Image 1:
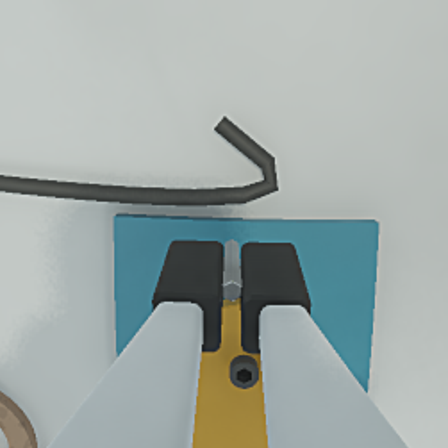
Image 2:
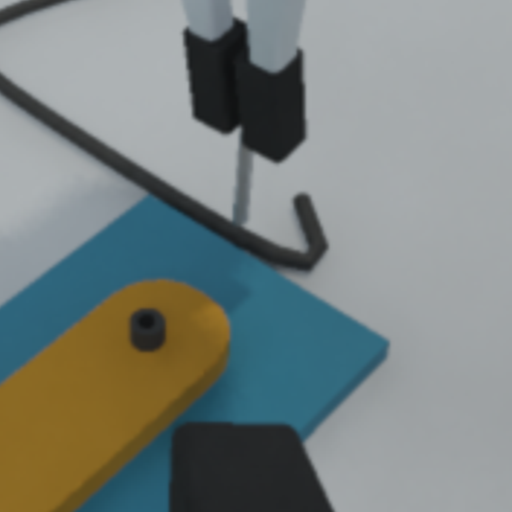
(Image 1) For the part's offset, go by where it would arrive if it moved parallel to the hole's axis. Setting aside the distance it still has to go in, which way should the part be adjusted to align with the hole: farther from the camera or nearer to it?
Farther
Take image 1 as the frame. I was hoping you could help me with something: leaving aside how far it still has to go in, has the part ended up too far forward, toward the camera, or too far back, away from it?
forward
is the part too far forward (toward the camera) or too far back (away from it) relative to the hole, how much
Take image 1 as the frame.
too far forward, 31.3 mm
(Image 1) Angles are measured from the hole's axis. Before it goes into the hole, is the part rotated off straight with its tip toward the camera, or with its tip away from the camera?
It's rotated with its tip away from the camera.
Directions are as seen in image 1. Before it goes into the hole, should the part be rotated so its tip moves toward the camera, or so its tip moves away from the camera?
It should be rotated so its tip moves toward the camera.
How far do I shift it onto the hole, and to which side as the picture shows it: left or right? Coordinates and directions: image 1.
2.2 mm to the right
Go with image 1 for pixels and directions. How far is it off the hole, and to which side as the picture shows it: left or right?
2.2 mm to the left
